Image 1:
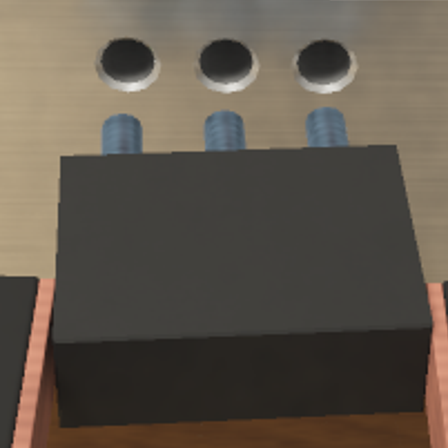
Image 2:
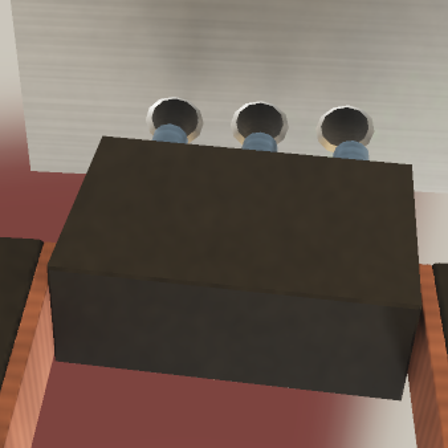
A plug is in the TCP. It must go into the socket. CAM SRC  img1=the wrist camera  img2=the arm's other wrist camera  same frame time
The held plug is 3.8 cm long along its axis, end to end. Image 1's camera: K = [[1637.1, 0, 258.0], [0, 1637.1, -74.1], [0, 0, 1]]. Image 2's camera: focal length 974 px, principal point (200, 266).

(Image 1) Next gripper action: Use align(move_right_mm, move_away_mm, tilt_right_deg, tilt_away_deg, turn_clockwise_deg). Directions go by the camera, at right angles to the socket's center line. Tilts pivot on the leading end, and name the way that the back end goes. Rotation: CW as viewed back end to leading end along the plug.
align(0.0, -2.3, -4, -4, 0)
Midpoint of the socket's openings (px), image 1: (226, 65)
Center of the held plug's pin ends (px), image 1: (223, 125)
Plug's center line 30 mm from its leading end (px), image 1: (239, 317)
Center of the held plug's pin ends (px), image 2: (259, 147)
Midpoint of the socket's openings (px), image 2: (259, 126)
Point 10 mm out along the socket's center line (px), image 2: (257, 167)
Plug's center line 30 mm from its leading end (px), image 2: (236, 288)
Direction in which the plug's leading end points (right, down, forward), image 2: [0.13, -0.60, 0.79]
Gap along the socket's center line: 8.9 mm
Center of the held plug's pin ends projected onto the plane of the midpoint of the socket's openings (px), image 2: (261, 111)
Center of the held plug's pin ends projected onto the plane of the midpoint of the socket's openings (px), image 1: (225, 81)
